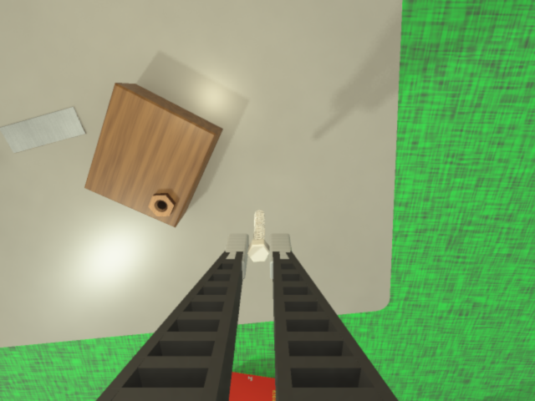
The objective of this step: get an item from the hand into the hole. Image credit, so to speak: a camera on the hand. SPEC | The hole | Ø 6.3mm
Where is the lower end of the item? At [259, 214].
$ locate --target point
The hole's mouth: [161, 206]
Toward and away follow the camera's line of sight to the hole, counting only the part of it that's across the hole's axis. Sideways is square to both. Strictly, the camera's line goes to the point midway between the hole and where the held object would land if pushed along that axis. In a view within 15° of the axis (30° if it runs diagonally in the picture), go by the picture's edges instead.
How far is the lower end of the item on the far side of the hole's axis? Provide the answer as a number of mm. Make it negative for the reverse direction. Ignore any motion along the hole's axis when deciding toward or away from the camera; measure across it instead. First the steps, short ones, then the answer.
Leading end at [259, 214], hole at [161, 206]
Gap along the axis ≈ 21.1 mm
Pushed straight in, it lands at [260, 201]
Its miss has a component of 47.6 px closer to the camera
Scale that way ≈ 1.35 px/mm
Offset = 47.6 / 1.35 = 35.3 mm
So: -35.3
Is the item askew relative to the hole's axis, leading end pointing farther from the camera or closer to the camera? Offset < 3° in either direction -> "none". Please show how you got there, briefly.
If it were straight, the item would be seen about 24° from end-on
It's seen about 26° from end-on
Its tail end leans 26 - 24 = 2° farther from the camera, so its leading end points closer to the camera
So: none
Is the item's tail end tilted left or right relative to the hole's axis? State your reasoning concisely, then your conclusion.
Leading end at [259, 214]
30 mm back along its center line: [259, 240]
If it were straight, that would be at [257, 238]
The difference has a component of 1.7 px right
At about 1.94 px/mm, that's 1.7 / 1.94 = 0.9 mm
Its tail end leans asin(0.9 / 30) = 2° that way, so its leading end points left
So: right
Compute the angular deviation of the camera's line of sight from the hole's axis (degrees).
30
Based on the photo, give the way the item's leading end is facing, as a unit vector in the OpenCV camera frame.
[-0.02, -0.39, 0.92]
